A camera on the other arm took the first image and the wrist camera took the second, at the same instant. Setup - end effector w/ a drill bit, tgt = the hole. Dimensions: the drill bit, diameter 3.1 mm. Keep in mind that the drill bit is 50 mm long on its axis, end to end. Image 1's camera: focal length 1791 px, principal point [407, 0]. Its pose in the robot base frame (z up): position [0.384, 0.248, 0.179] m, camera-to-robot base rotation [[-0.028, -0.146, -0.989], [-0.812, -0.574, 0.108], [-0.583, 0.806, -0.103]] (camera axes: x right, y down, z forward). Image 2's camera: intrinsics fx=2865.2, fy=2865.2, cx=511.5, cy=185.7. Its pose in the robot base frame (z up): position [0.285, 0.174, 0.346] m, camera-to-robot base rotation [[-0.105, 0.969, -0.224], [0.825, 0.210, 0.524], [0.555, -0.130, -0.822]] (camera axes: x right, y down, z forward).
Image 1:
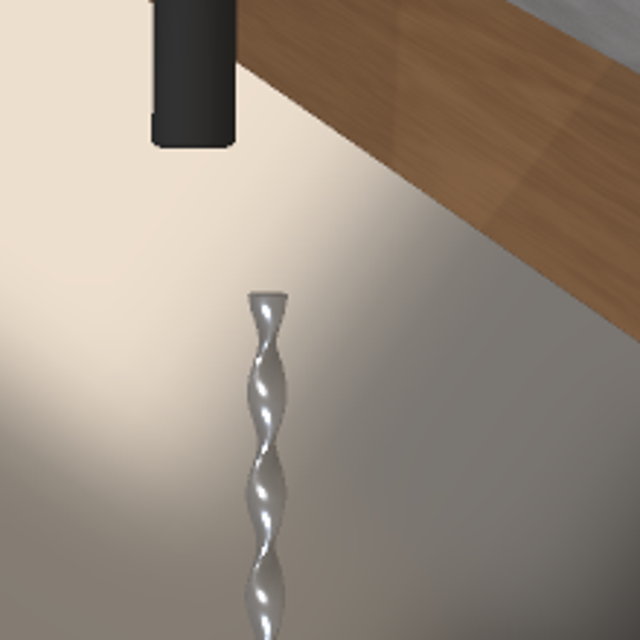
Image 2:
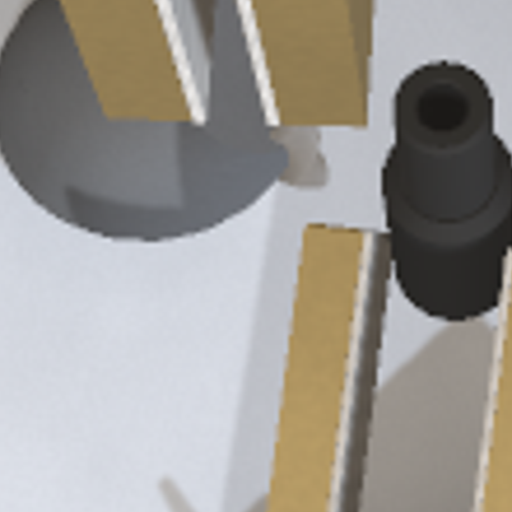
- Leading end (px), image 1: [267, 293]
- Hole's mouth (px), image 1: [193, 146]
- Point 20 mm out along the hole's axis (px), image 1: [191, 389]
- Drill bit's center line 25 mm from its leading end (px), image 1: [264, 621]
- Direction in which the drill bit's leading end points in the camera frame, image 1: [0.01, -1.00, 0.03]
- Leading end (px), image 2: [304, 178]
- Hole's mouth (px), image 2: [442, 106]
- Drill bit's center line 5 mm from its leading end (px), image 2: [298, 151]
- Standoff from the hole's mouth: 10.7 mm
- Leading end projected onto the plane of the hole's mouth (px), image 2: [317, 233]
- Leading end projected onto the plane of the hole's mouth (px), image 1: [269, 154]
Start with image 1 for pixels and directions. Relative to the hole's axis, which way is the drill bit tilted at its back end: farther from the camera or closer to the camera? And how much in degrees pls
0°
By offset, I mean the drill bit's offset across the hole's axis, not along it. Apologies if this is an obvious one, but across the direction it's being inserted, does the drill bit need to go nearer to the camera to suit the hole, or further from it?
further
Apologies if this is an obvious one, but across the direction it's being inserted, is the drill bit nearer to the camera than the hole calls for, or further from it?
nearer
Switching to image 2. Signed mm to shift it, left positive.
-9.7 mm
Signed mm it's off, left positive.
9.7 mm
